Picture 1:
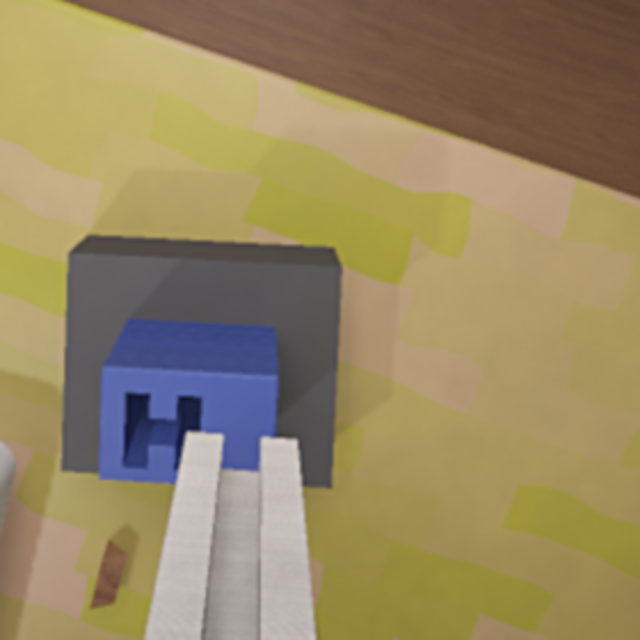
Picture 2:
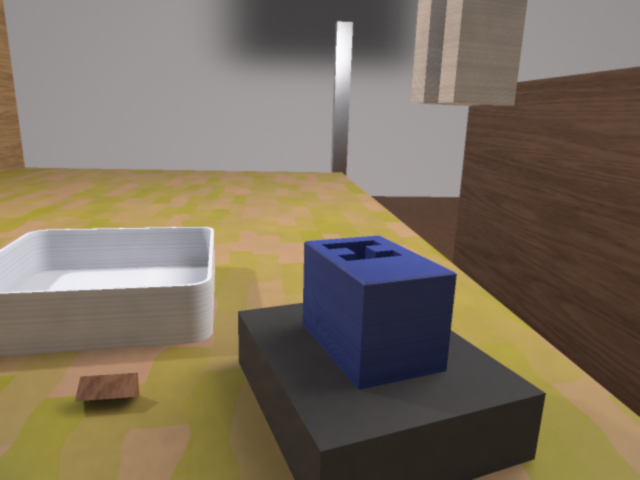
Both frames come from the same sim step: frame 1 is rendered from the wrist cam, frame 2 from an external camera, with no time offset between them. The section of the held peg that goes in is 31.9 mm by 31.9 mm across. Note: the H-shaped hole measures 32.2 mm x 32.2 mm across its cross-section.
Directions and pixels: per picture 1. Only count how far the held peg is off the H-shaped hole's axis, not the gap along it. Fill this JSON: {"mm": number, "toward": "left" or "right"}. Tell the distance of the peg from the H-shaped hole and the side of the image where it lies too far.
{"mm": 29.3, "toward": "right"}
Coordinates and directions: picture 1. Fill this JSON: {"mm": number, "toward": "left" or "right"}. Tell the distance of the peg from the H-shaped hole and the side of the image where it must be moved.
{"mm": 29.3, "toward": "left"}
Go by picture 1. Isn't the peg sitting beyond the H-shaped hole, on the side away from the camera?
No
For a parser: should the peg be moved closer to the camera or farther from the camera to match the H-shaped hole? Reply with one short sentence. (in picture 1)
It should be moved farther from the camera.
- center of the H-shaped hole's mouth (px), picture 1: [162, 432]
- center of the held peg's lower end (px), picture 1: [239, 489]
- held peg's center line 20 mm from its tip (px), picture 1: [236, 540]
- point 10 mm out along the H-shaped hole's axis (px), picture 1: [158, 446]
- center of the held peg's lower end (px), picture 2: [460, 104]
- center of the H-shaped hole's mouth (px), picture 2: [360, 249]
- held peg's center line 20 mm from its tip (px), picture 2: [465, 56]
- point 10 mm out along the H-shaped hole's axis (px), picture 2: [361, 231]
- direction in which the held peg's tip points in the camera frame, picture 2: [-0.03, 0.97, 0.25]
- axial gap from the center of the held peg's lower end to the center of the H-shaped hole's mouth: 74.8 mm
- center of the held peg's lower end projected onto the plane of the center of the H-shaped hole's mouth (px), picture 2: [444, 263]
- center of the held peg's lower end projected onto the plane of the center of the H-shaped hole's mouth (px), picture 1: [245, 368]
